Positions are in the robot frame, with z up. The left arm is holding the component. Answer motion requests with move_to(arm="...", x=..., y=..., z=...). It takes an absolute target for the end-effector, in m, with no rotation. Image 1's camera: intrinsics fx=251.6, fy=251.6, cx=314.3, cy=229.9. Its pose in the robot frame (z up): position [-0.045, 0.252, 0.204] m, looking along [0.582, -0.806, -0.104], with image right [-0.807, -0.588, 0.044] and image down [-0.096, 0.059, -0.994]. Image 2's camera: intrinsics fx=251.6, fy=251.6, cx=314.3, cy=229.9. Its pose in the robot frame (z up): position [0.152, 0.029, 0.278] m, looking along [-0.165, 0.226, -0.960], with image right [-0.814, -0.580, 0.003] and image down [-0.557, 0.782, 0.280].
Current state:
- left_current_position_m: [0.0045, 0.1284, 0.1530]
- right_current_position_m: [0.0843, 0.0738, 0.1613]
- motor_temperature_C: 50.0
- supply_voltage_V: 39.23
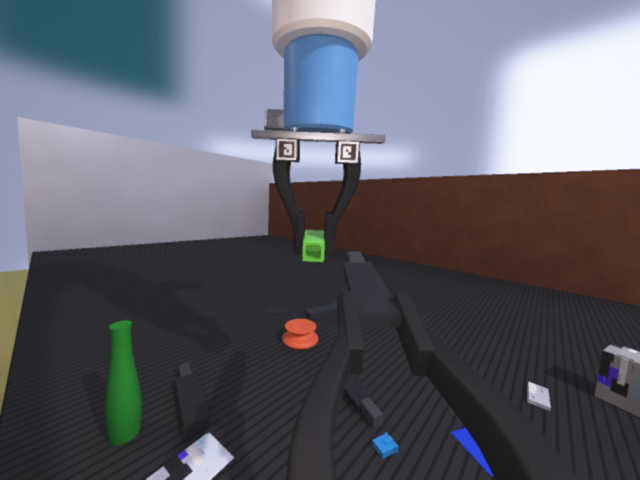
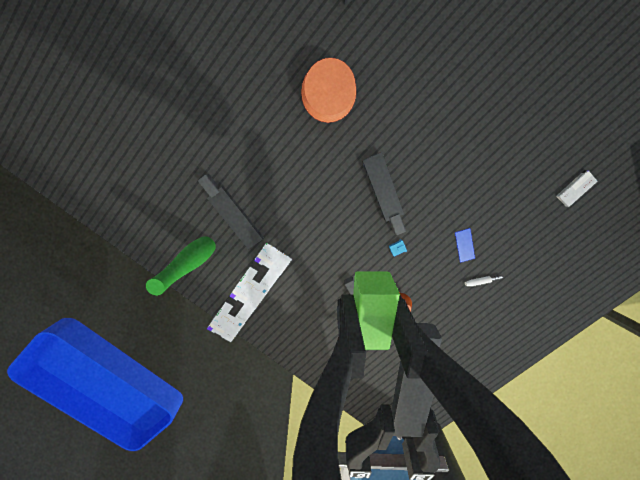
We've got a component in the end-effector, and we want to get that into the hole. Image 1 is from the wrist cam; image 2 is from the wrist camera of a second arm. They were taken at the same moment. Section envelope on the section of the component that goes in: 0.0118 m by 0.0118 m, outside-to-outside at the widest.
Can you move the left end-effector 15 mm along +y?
move_to(arm="left", x=0.0045, y=0.1434, z=0.1530)
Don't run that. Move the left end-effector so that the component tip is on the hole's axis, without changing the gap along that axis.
move_to(arm="left", x=0.0311, y=0.1481, z=0.1566)
